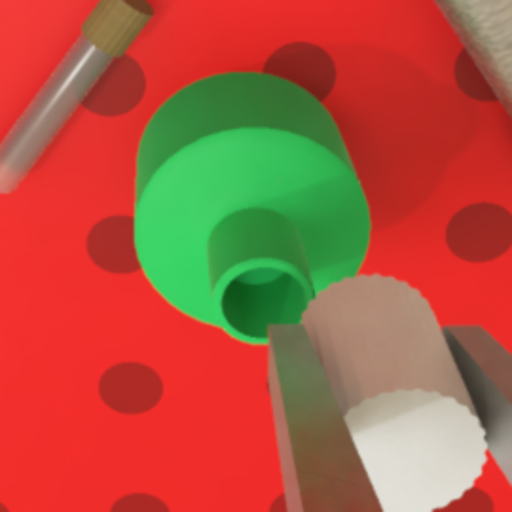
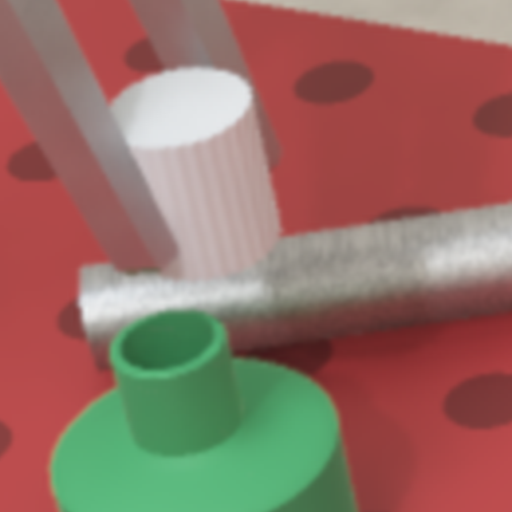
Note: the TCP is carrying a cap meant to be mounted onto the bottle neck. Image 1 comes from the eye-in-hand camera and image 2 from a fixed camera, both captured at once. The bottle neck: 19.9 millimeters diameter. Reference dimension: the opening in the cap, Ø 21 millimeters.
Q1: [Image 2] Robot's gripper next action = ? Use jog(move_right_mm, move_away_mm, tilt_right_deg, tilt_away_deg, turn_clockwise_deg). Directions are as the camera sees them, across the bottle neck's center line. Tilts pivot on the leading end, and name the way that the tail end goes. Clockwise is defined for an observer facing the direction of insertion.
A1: jog(-11.0, -13.5, 0, 0, 0)
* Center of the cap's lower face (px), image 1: [366, 331]
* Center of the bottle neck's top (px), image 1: [263, 303]
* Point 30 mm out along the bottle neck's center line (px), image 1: [285, 432]
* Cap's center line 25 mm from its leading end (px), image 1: [403, 447]
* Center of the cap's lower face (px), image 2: [209, 240]
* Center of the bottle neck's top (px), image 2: [167, 341]
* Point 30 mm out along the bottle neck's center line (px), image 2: [128, 190]
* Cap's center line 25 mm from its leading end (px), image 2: [179, 113]
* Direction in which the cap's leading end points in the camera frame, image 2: [0.14, 0.74, 0.66]
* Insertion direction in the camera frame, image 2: [0.14, 0.74, 0.66]
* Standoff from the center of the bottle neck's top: 9.0 mm
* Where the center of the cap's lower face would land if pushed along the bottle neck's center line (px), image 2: [219, 284]
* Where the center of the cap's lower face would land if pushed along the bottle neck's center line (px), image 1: [355, 298]
